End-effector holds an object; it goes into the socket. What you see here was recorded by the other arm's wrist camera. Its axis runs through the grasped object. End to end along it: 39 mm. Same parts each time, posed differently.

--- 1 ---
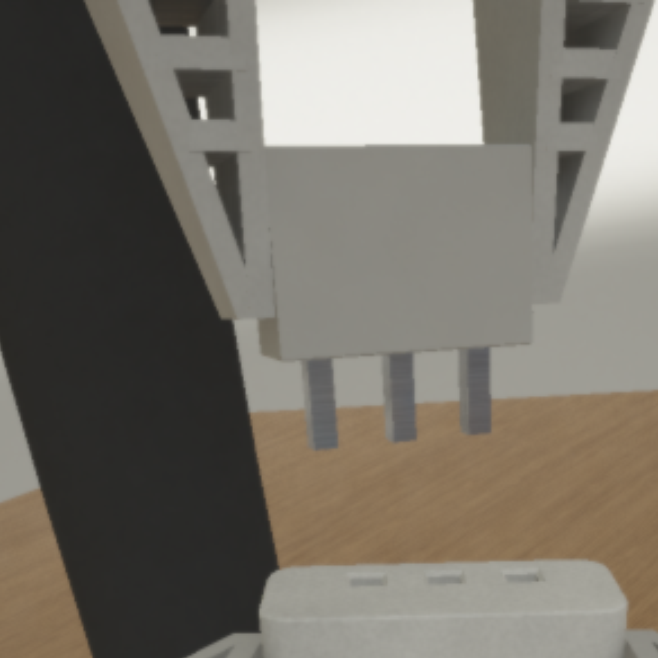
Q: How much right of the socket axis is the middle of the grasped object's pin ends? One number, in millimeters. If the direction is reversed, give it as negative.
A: -6

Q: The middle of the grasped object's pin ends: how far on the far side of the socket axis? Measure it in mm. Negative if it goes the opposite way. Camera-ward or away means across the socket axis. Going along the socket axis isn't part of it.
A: 3
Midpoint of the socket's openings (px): [444, 577]
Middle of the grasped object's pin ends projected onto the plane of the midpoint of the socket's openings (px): [404, 570]

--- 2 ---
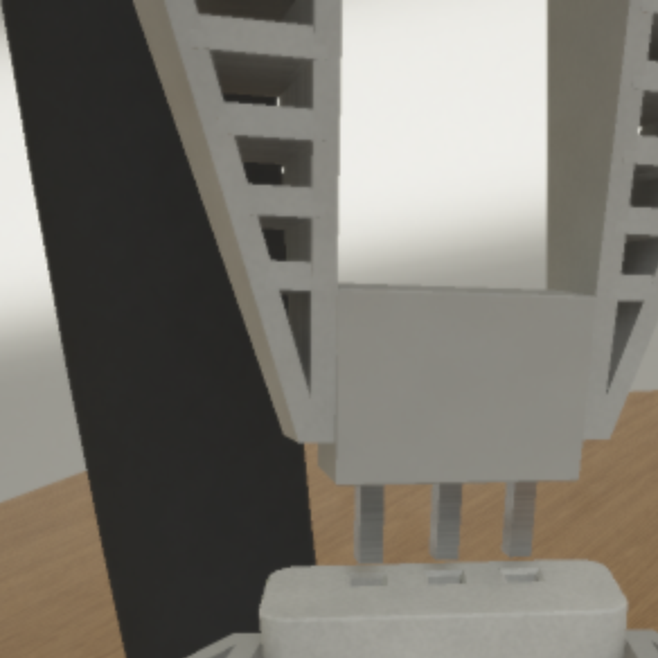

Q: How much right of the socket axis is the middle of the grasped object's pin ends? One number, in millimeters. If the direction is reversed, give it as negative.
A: 0

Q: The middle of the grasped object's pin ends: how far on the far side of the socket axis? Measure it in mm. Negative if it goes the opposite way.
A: 2
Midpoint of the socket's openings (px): [444, 577]
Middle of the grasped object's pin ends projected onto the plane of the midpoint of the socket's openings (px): [443, 572]

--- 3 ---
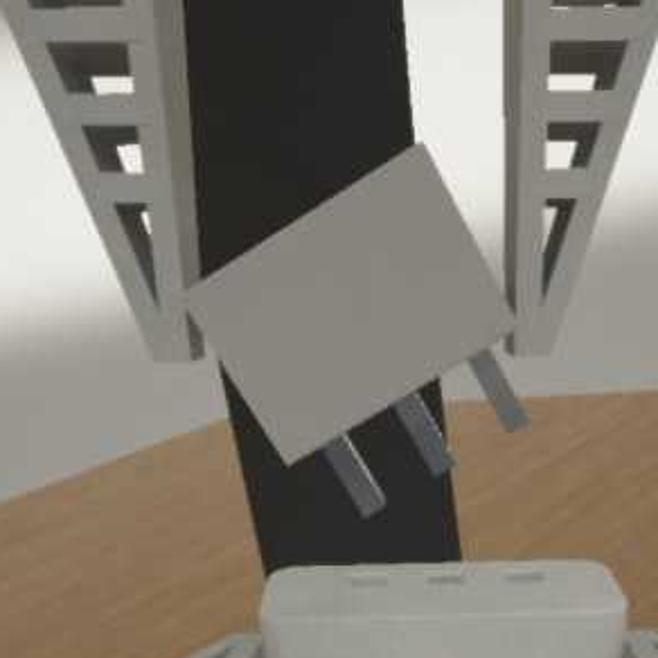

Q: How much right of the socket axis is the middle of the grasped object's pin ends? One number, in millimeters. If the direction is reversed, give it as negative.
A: 0

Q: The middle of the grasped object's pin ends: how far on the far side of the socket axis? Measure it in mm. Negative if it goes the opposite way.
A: 0
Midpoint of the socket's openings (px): [444, 577]
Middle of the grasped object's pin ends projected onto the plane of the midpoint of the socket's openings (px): [446, 577]

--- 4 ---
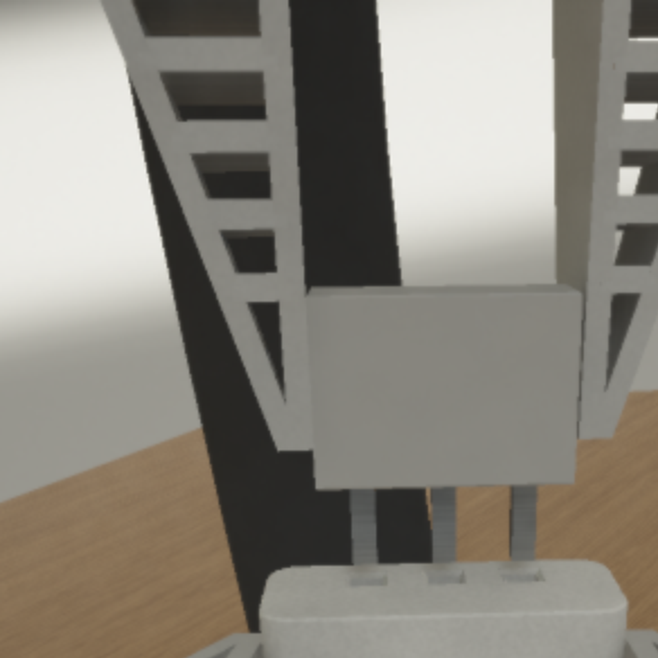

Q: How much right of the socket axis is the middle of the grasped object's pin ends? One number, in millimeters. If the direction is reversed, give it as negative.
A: 0

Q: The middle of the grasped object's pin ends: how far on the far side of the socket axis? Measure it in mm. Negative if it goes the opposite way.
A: 0
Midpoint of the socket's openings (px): [444, 577]
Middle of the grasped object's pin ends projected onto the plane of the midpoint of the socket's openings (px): [444, 576]

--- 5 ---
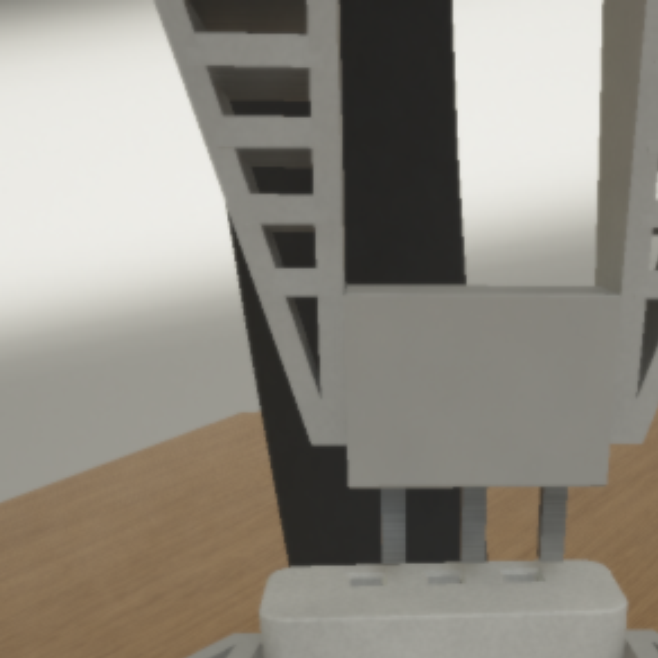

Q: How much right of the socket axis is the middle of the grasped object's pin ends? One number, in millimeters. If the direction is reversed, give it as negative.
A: 4

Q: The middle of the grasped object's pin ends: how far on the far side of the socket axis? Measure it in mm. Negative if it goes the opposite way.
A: 0
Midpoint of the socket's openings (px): [444, 577]
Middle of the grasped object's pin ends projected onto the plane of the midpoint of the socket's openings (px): [472, 576]

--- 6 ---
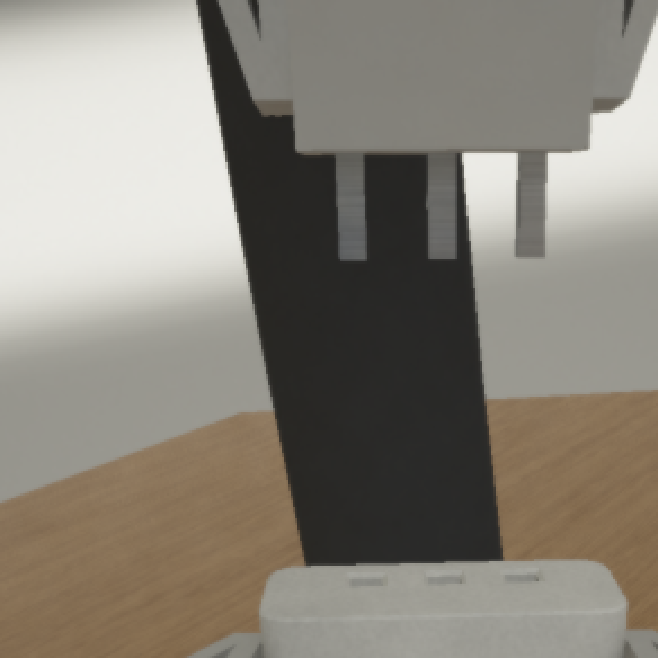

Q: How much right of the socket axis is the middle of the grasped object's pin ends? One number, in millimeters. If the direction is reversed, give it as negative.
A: 0

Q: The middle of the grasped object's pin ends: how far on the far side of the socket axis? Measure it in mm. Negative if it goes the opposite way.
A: 0
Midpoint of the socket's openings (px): [444, 577]
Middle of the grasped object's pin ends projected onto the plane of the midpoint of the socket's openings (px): [444, 577]

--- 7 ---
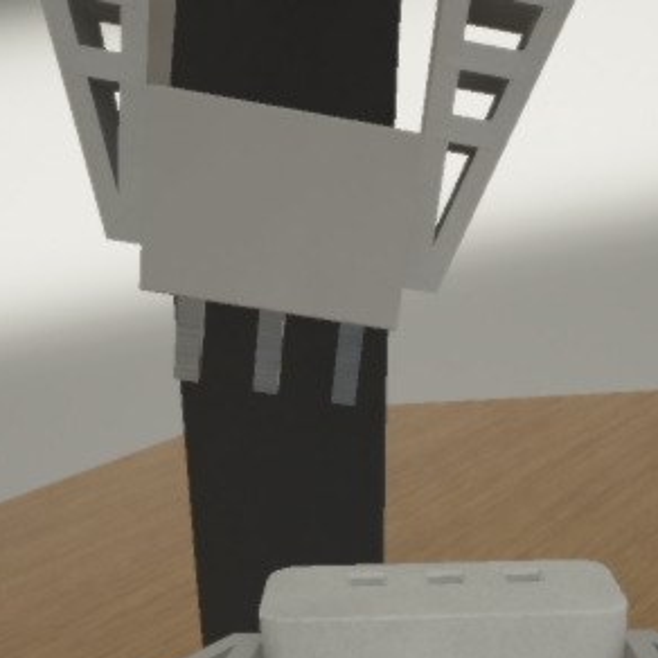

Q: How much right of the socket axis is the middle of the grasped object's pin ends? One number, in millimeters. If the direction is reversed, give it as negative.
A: -26

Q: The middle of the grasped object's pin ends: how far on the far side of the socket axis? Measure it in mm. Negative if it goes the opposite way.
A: 16
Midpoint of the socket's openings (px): [444, 577]
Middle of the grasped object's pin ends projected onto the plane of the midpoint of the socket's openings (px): [277, 551]

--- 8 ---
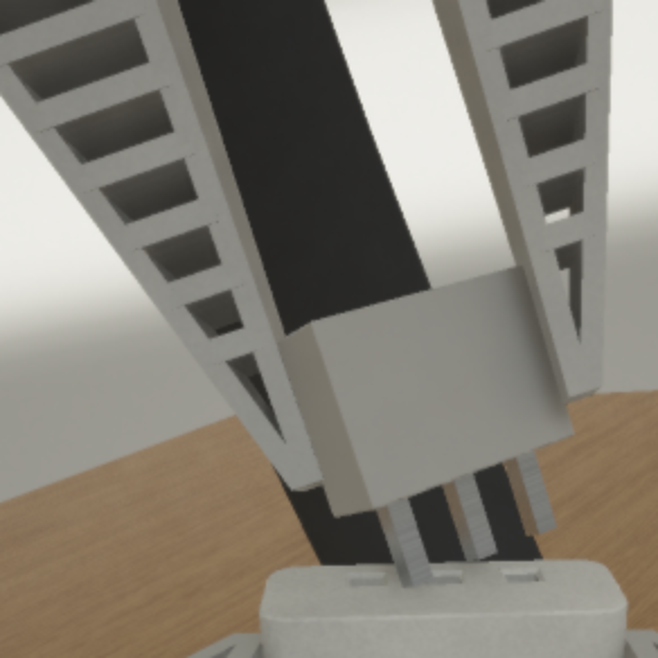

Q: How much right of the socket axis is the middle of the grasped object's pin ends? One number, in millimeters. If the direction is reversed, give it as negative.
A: 6

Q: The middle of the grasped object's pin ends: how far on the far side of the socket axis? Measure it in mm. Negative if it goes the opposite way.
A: 1
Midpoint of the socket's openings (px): [444, 577]
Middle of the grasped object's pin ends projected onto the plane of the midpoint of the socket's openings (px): [481, 573]
